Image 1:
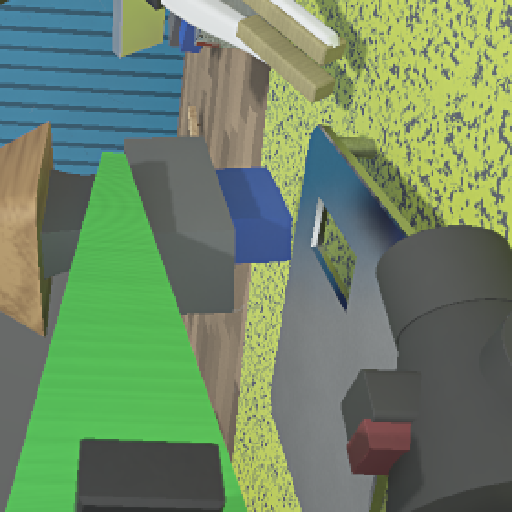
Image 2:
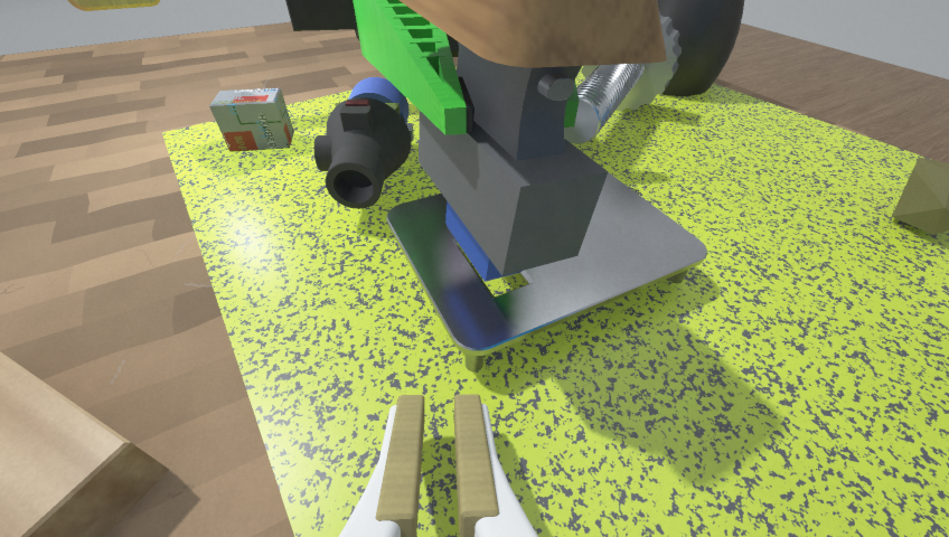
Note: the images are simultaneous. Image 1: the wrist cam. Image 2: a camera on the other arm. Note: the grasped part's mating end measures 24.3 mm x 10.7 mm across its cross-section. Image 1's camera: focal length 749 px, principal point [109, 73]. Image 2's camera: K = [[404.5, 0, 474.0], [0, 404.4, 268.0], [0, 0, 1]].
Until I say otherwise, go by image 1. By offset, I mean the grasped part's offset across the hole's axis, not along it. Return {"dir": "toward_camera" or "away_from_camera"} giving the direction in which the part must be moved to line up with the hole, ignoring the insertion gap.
{"dir": "toward_camera"}
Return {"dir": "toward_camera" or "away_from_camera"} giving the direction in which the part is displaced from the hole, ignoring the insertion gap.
{"dir": "away_from_camera"}
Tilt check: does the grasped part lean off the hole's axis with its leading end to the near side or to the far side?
Near side
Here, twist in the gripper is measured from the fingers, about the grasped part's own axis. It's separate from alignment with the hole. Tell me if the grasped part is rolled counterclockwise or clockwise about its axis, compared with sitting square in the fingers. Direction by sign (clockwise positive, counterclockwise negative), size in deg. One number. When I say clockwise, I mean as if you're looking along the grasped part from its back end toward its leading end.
-16
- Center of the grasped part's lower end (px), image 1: [278, 211]
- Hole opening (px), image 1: [331, 251]
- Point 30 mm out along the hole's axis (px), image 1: [196, 244]
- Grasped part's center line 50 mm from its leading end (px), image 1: [56, 219]
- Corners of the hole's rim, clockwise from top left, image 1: [319, 202], [354, 258], [345, 306], [312, 245]
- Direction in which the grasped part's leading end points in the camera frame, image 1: [1.00, -0.03, 0.00]
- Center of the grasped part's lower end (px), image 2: [482, 248]
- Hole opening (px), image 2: [491, 259]
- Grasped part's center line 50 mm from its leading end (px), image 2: [514, 35]
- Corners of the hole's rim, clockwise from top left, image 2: [456, 240], [488, 230], [529, 281], [494, 294]
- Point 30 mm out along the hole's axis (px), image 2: [496, 170]
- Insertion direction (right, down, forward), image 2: [-0.02, 0.71, 0.70]
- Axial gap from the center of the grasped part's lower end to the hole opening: 11.3 mm
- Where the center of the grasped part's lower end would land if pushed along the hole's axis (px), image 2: [480, 278]
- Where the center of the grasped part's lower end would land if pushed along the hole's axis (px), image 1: [328, 214]
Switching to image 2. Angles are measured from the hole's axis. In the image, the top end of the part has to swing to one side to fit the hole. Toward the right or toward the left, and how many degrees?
Toward the left, 5°
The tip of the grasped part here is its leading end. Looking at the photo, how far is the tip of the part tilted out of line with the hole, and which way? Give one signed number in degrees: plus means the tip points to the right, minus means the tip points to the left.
-5°
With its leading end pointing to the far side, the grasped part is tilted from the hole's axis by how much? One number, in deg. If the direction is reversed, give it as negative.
-3
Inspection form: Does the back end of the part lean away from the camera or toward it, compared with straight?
The back end leans 3° away from the camera.
